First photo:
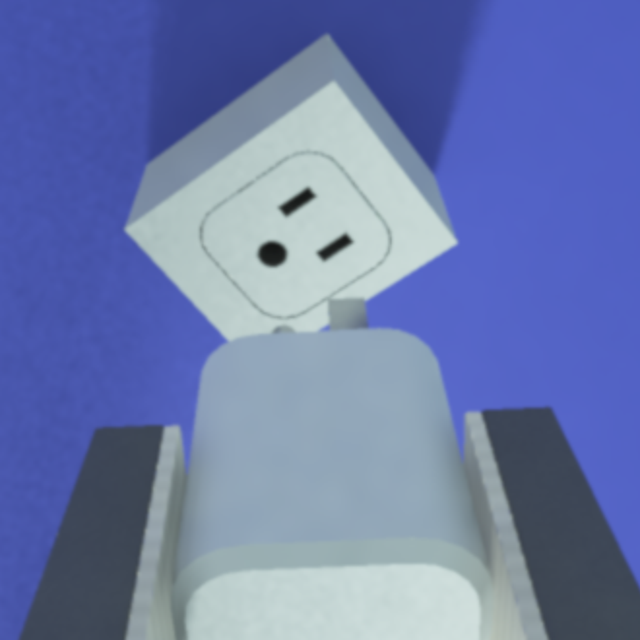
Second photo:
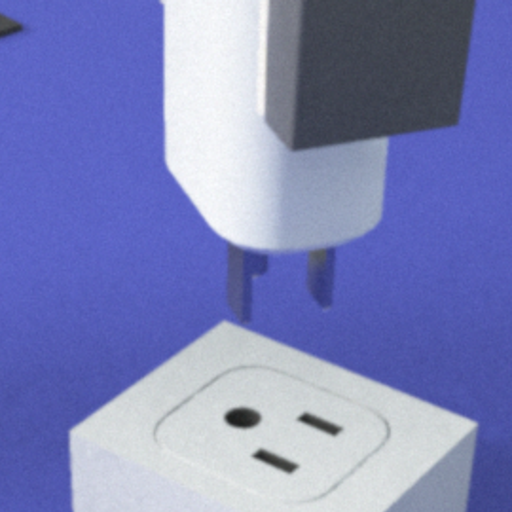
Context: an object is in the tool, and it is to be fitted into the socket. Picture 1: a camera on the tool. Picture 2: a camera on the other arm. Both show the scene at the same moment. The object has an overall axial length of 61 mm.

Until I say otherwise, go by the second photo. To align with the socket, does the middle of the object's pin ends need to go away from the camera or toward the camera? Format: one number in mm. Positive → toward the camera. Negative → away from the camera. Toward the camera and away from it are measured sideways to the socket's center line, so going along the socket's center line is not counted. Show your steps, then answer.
The second photo: leading end at (266, 290), socket at (272, 430)
The first photo: leading end at (317, 333), socket at (295, 238)
Let g be the gap along the axis, d the offset away from the second photo's camera, and s the offset to the right in the second photo
s ≈ -1.8 mm
In the second photo it looks 21.1 mm out along the axis: 0.81 g + 0.59 d = 21.1
In the first photo it looks 3.5 mm across the axis (right is positive): -0.94 d + 0.35 s = 3.5
Solving: g = 29.2 mm, d = -4.4 mm
=> -4.4
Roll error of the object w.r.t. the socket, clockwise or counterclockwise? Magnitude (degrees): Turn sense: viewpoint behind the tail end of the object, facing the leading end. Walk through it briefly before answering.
Across its leading end, its midline runs from (221, 298) to (310, 282)
Matched to the socket, that would run from (238, 310) to (293, 271)
So it's rolled about 34° clockwise
=> Clockwise, 34°
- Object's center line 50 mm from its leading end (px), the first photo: (329, 555)
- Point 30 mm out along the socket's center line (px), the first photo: (297, 320)
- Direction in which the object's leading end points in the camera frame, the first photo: [0.00, -0.44, 0.90]
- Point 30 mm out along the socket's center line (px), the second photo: (279, 271)
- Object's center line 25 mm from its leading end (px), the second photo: (272, 137)
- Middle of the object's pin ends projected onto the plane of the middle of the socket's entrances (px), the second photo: (260, 446)
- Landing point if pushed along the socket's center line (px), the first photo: (313, 252)
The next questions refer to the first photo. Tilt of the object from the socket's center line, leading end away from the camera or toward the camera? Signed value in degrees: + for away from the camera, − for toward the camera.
0
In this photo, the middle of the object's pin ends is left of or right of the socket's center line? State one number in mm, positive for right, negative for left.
3.4
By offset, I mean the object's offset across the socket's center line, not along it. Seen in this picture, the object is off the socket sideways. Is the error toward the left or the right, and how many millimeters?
Toward the right, 3.4 mm
